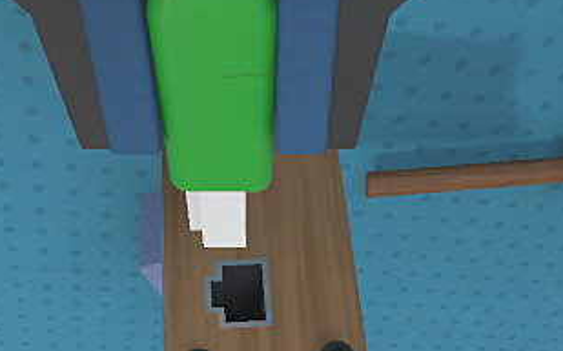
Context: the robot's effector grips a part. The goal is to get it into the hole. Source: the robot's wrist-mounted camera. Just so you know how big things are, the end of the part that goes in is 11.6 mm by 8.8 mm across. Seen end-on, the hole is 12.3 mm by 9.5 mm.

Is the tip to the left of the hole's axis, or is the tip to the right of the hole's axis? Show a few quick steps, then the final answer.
Tip at [225, 218], hole at [243, 292]
Gap along the axis ≈ 17.0 mm
Pushed straight in, it lands at [228, 280]
Its miss has a component of 14.3 px to the left
Scale that way ≈ 5.56 px/mm
Offset = 14.3 / 5.56 = 2.6 mm
Answer: Left
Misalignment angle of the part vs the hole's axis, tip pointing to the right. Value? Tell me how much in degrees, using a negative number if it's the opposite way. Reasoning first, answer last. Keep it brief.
Tip at [225, 218]
30 mm back along its center line: [217, 70]
If it were straight, that would be at [216, 63]
The difference has a component of 0.7 px to the right
At about 7.89 px/mm, that's 0.7 / 7.89 = 0.1 mm
Its back end leans asin(0.1 / 30) = 0° that way
Answer: 0
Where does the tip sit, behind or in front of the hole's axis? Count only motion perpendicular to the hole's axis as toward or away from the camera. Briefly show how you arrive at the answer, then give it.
Tip at [225, 218], hole at [243, 292]
Gap along the axis ≈ 17.0 mm
Pushed straight in, it lands at [228, 280]
Its miss has a component of 12.7 px away from the viewer
Scale that way ≈ 4.62 px/mm
Offset = 12.7 / 4.62 = 2.7 mm
Answer: Behind
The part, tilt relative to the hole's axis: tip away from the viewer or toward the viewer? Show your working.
If it were straight, the part would be seen about 40° from end-on
It's seen about 37° from end-on
Its back end leans 40 - 37 = 3° toward the viewer, so its tip points away from the viewer
Answer: Away
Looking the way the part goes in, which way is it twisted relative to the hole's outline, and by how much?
Clockwise, 3°
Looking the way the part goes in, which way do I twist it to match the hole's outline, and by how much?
Counterclockwise, 3°
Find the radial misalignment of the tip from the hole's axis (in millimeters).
3.8
